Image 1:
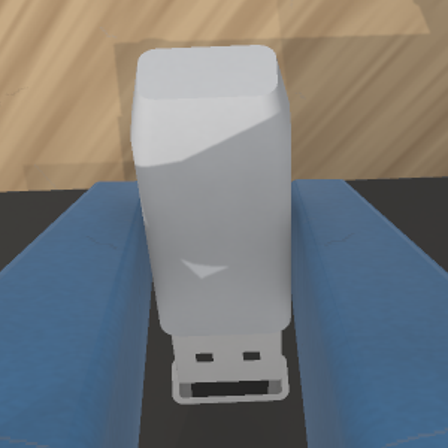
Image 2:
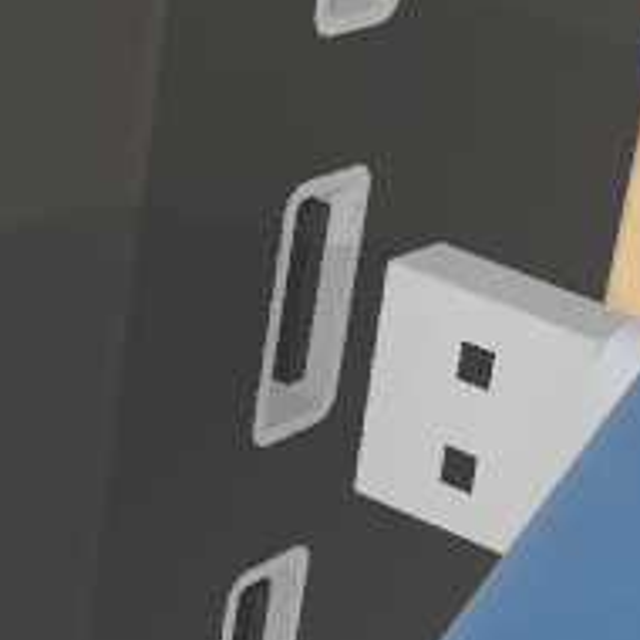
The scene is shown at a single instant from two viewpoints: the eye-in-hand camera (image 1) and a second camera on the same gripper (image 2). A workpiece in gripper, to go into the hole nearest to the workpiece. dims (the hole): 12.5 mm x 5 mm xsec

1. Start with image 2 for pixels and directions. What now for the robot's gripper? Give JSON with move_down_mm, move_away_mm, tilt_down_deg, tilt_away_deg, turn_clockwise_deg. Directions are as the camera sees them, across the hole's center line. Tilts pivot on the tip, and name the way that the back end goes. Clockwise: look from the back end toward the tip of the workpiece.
{"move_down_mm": -1.0, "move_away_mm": 2.1, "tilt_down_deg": 2, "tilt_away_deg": 1, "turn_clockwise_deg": -2}
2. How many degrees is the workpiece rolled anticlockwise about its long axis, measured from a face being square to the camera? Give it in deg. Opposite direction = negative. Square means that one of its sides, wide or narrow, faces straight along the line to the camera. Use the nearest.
+25.8
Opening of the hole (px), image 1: (230, 378)
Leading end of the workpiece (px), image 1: (229, 365)
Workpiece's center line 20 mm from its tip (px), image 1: (222, 265)
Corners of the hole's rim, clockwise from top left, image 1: (178, 362), (279, 358), (282, 394), (179, 398)
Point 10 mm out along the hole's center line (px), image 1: (229, 333)
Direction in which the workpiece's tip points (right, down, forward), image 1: [0.03, 0.62, 0.78]
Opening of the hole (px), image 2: (311, 306)
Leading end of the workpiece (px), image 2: (395, 366)
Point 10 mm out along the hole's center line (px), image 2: (477, 380)
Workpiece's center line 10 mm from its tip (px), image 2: (570, 437)
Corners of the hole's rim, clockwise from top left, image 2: (297, 200), (360, 178), (323, 405), (262, 432)
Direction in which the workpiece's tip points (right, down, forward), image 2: [-0.88, -0.34, 0.34]
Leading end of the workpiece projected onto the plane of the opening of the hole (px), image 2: (282, 315)
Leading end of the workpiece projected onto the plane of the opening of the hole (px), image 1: (229, 394)
